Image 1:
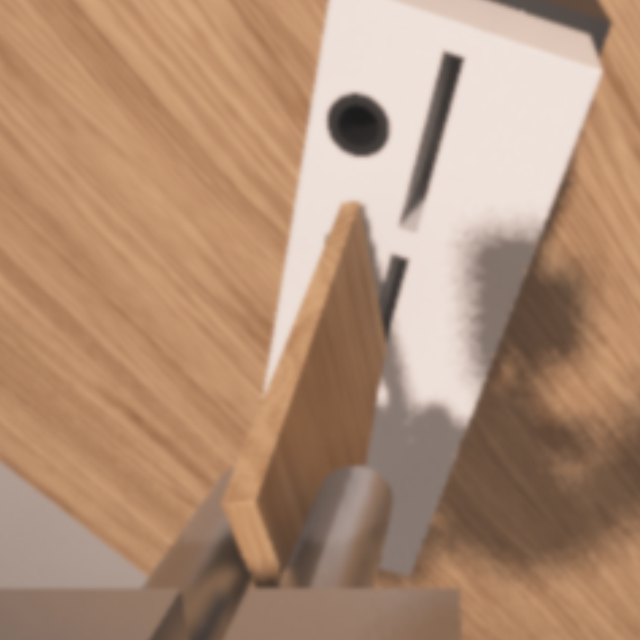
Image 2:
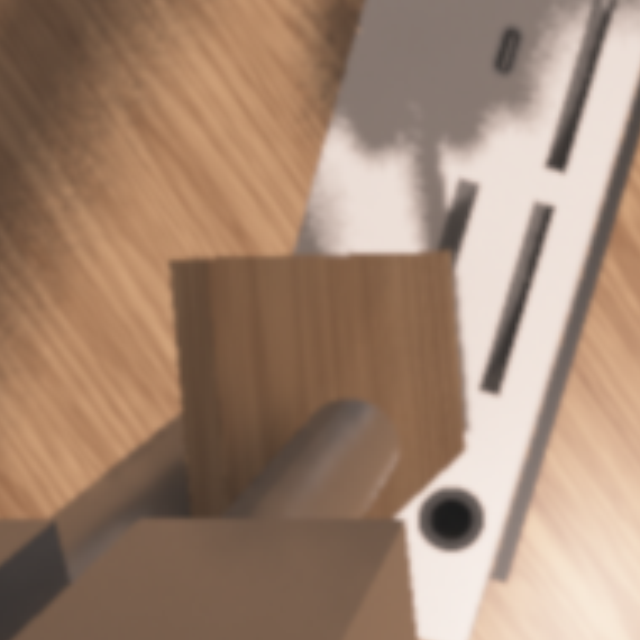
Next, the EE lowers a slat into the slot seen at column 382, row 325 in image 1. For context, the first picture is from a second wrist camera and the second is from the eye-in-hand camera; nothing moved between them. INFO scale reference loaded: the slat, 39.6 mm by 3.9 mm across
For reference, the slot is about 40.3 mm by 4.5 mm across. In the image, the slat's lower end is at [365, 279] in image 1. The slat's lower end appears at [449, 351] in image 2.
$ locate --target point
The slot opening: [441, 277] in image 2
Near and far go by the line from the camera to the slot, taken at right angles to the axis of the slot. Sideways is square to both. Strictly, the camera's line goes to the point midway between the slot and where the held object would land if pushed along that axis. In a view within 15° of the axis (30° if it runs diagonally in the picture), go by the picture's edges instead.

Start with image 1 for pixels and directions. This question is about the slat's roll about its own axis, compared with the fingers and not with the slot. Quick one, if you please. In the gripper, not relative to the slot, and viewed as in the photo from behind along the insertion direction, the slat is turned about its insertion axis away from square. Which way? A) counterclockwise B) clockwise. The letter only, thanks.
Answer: A
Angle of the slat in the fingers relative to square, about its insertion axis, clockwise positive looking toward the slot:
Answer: -4°
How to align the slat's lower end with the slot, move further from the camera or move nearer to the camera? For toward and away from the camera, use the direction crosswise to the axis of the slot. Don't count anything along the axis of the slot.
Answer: Further
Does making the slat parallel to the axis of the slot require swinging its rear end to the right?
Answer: No
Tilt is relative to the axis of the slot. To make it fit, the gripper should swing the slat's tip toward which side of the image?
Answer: Right
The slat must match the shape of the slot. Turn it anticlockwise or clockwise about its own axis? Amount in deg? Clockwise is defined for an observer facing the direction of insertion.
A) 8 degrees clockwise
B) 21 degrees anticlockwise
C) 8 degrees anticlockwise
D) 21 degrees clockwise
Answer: D
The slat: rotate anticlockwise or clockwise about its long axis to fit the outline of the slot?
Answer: Clockwise
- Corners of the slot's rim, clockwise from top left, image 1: [391, 252], [409, 258], [374, 388], [357, 383]
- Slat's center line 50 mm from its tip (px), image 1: [326, 429]
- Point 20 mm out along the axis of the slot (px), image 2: [418, 284]
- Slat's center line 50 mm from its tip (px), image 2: [344, 398]
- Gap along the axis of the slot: 4 mm
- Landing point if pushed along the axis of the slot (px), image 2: [452, 349]
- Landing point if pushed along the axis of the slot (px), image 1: [369, 272]
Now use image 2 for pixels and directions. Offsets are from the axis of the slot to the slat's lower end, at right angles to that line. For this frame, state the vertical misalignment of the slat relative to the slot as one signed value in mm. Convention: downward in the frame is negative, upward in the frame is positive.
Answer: -15 mm
